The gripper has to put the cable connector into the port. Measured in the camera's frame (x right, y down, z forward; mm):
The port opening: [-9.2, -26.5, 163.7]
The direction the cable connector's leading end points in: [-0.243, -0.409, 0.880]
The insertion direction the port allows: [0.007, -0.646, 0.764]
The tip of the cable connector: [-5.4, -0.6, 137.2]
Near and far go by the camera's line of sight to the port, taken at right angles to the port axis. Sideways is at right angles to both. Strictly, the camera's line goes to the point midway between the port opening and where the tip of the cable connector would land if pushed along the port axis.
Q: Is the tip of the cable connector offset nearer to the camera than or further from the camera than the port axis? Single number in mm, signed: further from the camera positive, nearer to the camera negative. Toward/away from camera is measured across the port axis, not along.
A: 2.3

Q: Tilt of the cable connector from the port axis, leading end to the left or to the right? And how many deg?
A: 13° left

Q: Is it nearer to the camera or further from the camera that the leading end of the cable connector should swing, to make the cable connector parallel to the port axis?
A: nearer

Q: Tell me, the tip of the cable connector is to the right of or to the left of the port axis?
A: right
